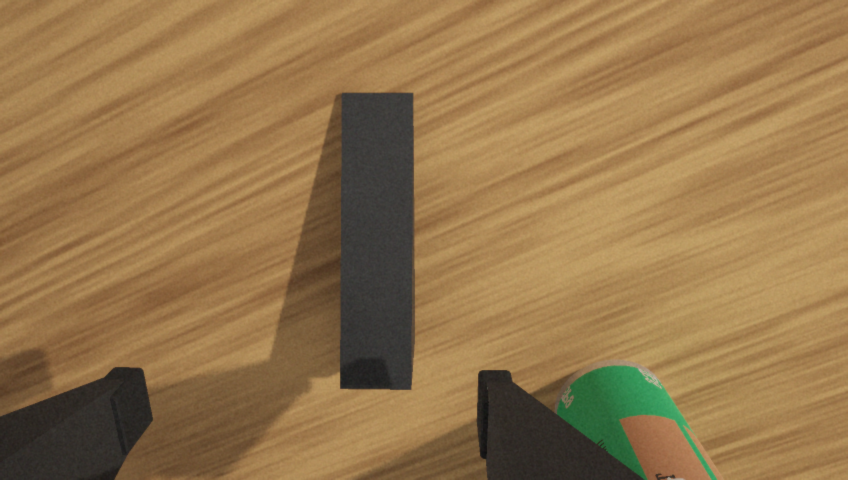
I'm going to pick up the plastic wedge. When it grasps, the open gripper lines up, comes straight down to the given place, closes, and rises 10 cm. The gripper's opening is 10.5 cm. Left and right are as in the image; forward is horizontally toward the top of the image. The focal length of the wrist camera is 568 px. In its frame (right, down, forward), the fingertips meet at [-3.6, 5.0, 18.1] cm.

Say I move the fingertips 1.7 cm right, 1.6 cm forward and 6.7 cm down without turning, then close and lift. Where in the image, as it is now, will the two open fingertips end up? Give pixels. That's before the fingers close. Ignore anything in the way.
[258, 268] and [508, 269]

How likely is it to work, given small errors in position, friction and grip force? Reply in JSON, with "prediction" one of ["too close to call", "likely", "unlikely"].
{"prediction": "likely"}

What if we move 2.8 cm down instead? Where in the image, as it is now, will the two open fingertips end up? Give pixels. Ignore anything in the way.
[185, 350] and [472, 352]

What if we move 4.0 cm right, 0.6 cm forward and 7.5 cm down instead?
[317, 283] and [557, 284]

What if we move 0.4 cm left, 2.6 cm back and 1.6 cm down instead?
[171, 429] and [461, 432]

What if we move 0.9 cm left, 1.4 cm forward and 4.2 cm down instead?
[172, 298] and [447, 299]
